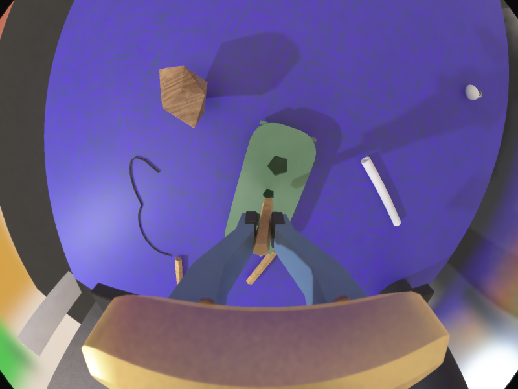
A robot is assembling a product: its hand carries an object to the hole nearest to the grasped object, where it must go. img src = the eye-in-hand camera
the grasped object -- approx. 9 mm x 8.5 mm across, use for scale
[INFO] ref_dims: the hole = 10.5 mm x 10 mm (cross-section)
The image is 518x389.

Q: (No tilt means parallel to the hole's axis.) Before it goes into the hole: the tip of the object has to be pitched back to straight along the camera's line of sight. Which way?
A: Toward the lens
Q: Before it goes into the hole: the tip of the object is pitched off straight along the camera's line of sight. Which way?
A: Away from the lens
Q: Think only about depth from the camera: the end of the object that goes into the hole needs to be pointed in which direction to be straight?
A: Toward the camera
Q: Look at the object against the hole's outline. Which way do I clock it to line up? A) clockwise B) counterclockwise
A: A
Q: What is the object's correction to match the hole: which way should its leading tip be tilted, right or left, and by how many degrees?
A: Left, 5.2 degrees
